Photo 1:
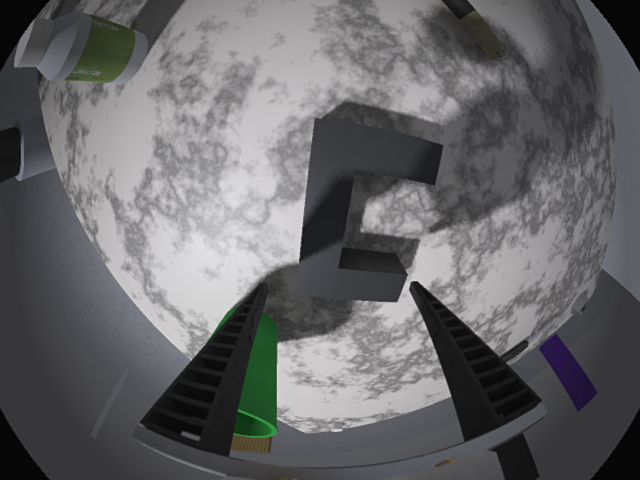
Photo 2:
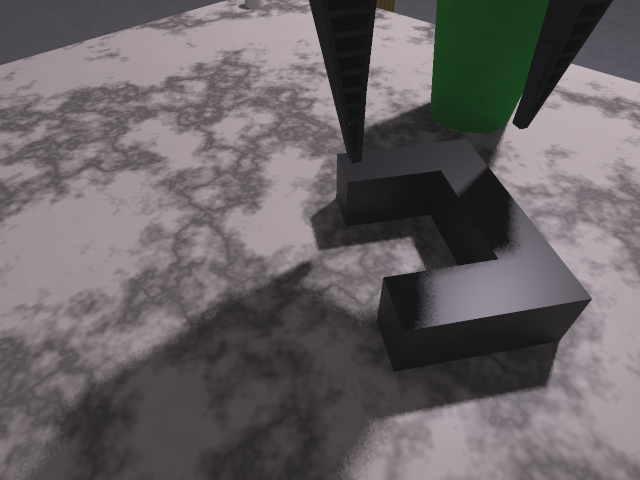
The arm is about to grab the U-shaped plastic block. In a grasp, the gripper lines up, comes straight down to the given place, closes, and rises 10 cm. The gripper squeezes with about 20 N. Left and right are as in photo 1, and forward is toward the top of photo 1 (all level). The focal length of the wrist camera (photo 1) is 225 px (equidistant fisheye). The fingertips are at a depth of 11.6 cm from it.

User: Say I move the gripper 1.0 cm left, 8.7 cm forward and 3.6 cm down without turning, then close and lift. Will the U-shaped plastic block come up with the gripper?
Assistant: No
